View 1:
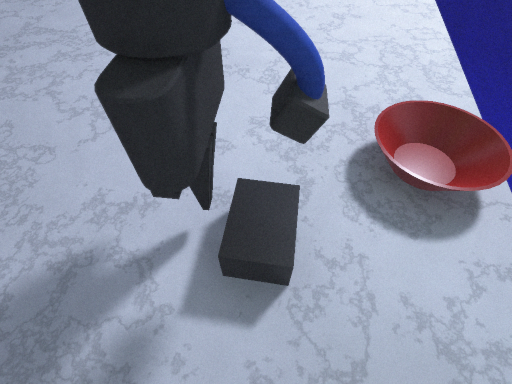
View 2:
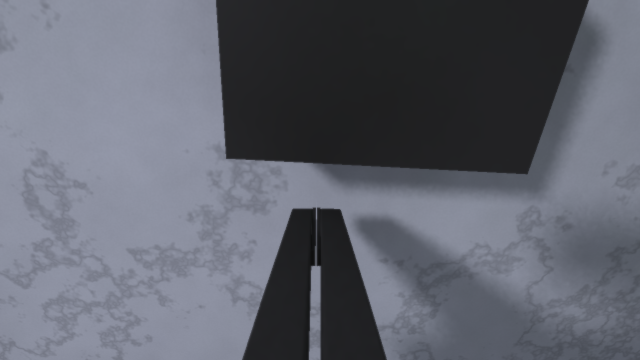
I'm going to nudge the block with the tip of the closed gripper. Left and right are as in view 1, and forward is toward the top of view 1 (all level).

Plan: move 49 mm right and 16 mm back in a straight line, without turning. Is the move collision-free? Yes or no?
No
